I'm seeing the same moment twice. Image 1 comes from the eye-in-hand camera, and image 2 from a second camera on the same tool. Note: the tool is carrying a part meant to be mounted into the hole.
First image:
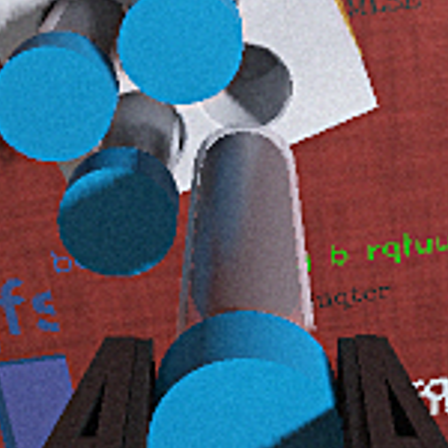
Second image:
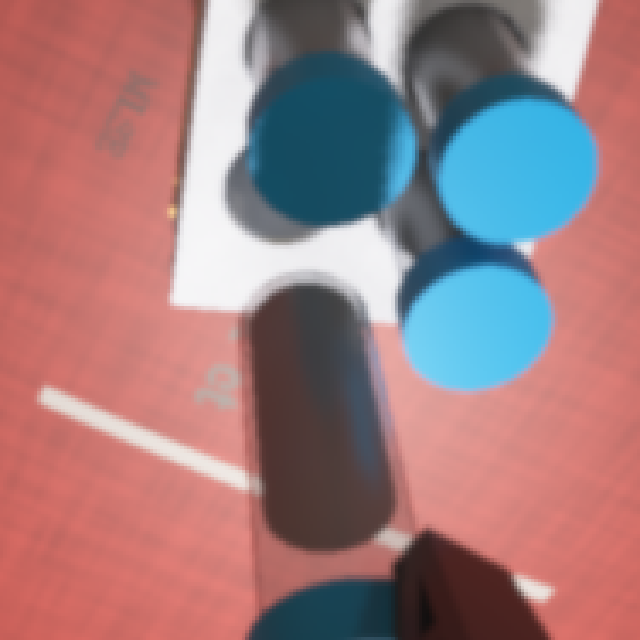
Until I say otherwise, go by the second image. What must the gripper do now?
It's lined up and straight, so guide it straight in.

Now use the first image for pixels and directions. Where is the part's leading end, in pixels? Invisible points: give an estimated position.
(244, 167)

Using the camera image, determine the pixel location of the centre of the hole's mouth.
(243, 88)

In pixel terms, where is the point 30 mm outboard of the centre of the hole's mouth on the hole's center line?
(243, 145)

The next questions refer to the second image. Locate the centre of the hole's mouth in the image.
(284, 189)

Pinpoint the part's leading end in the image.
(303, 322)

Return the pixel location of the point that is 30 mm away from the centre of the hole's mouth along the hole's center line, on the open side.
(297, 282)

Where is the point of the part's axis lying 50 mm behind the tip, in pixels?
(339, 569)

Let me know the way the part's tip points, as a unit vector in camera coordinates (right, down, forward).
[-0.11, -0.42, 0.90]

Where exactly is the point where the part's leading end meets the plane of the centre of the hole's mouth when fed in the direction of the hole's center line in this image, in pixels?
(285, 191)

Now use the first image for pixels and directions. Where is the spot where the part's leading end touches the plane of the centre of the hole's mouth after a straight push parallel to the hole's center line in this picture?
(244, 87)
